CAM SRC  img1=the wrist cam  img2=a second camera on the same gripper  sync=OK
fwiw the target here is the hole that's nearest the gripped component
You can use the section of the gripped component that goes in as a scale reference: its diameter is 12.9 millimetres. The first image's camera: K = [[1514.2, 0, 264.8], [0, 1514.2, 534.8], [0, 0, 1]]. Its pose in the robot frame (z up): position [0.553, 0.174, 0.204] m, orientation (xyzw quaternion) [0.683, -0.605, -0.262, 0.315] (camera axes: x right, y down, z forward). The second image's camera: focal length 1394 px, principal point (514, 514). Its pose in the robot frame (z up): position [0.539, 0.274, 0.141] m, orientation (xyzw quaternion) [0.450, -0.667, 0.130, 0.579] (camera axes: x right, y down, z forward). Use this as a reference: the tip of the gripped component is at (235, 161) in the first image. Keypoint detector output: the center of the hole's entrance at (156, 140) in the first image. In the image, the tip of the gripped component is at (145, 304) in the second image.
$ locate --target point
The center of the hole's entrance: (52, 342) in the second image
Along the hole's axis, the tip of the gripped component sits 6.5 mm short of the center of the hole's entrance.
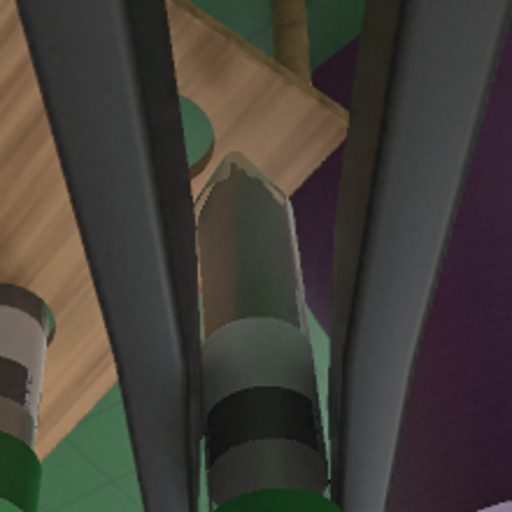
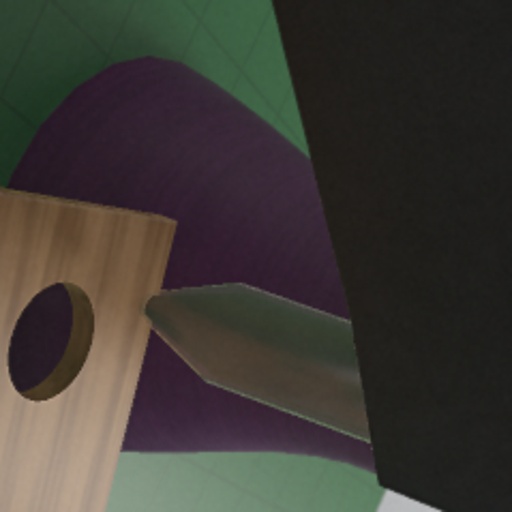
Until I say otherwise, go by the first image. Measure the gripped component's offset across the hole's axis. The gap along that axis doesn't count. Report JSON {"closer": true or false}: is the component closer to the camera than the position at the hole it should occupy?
{"closer": true}
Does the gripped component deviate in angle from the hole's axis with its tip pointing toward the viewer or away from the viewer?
toward
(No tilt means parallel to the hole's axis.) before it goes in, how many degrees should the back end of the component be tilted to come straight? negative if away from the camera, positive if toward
+2°
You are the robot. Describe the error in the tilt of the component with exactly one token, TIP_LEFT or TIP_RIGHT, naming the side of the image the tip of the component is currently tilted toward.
TIP_LEFT
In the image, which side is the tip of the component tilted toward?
Left
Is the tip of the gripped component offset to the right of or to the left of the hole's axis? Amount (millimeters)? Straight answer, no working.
right, 10.2 mm
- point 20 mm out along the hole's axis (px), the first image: (153, 233)
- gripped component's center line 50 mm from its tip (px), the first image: (264, 448)
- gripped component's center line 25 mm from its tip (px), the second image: (322, 368)
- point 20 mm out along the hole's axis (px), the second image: (186, 395)
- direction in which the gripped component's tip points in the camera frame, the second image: [-0.91, -0.34, 0.23]
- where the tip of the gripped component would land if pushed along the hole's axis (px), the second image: (103, 288)
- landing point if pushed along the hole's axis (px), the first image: (234, 132)
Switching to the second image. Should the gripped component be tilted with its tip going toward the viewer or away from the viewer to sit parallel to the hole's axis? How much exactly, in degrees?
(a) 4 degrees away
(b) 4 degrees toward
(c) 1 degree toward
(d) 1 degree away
a
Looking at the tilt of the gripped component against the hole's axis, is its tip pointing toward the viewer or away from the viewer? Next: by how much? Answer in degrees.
toward, 4 degrees
